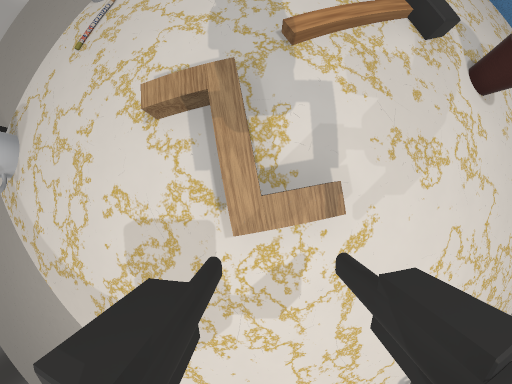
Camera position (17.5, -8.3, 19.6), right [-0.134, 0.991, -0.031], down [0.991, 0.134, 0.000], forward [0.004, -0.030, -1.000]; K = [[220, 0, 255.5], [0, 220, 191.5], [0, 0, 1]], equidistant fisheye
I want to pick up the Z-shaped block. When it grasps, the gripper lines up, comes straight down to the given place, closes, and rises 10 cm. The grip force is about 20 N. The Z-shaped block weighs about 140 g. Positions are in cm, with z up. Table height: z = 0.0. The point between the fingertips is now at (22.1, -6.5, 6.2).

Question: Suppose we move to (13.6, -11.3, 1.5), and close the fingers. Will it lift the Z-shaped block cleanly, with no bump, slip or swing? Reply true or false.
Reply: true

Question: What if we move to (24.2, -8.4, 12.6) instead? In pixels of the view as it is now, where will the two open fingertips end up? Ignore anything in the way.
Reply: (152, 347) and (328, 353)

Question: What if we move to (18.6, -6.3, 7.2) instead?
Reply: (230, 217) and (355, 213)

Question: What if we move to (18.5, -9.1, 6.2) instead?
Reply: (189, 207) and (307, 205)
